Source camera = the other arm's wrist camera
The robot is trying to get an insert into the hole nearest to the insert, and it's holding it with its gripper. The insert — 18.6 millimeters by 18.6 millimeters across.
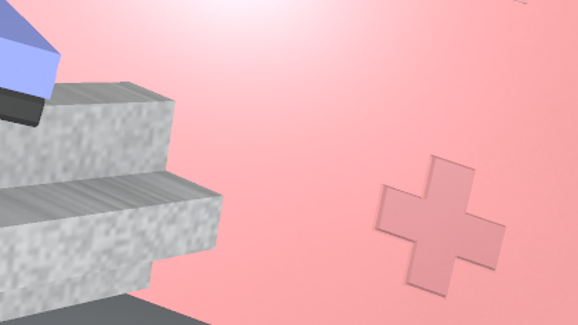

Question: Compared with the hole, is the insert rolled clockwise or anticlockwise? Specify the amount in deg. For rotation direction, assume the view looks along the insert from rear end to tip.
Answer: clockwise, 2°
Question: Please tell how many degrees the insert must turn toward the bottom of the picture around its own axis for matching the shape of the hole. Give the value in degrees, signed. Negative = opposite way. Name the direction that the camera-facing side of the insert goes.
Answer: -2
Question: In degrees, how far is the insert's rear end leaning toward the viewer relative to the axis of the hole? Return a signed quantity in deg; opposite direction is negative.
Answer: -6
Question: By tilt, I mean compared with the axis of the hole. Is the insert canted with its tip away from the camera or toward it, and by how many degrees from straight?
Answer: Tip toward the camera, 6°
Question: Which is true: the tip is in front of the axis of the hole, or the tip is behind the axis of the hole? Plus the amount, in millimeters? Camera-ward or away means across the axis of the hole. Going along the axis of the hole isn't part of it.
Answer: in front, 5 mm
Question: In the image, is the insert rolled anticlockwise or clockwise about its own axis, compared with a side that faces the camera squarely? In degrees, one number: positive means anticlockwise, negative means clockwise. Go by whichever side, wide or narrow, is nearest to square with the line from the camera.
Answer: -26
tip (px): [144, 186]
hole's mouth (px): [437, 228]
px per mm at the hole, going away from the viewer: 6.0
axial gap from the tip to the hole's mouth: 68 mm
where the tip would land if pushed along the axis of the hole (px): [450, 154]
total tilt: 6°
